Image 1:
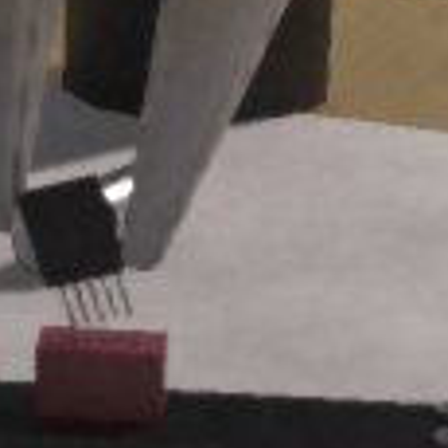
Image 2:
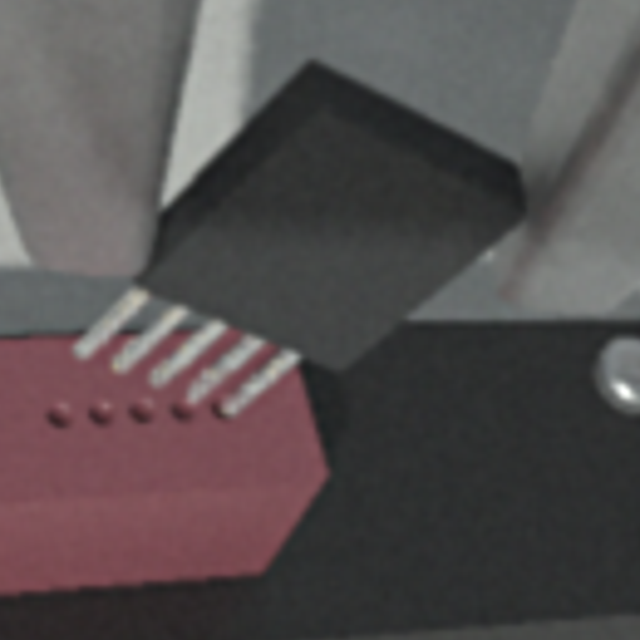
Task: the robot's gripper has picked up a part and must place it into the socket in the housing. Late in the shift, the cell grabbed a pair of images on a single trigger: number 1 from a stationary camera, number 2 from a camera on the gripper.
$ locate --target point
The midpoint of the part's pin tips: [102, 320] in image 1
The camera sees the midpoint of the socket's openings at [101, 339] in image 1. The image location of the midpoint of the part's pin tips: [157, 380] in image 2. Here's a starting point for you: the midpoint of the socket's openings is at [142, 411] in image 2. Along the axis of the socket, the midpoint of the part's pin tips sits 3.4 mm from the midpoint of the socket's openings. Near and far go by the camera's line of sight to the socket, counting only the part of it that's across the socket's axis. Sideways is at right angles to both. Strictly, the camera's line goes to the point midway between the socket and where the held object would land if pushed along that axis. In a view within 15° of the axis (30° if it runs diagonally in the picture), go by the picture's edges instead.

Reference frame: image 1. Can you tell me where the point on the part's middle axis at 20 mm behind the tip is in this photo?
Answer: [63, 208]

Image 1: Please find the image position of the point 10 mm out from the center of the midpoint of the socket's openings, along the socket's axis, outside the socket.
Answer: [103, 281]

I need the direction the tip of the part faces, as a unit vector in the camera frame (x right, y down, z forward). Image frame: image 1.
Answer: [0.32, 0.87, 0.38]

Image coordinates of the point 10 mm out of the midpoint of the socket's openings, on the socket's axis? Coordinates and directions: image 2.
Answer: [188, 316]

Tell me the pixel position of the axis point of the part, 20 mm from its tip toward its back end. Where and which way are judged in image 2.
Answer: [378, 179]

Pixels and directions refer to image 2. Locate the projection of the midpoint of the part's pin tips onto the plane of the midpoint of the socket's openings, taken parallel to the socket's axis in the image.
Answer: [142, 411]

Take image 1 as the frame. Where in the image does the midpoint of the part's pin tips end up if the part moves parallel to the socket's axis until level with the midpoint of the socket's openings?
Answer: [102, 340]

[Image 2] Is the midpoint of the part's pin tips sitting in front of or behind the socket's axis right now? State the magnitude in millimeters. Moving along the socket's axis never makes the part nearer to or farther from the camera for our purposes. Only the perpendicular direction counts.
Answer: 0.0 mm

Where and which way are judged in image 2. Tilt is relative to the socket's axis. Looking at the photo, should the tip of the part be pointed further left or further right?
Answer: It should be pointed further right.

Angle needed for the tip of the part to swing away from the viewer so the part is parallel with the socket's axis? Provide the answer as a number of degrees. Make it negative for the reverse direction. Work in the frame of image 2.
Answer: +12

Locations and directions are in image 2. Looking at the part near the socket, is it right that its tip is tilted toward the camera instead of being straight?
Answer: Yes

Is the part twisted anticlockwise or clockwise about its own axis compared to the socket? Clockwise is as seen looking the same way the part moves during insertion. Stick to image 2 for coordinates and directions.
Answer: Clockwise

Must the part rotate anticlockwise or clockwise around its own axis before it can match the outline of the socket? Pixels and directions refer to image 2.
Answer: Anticlockwise
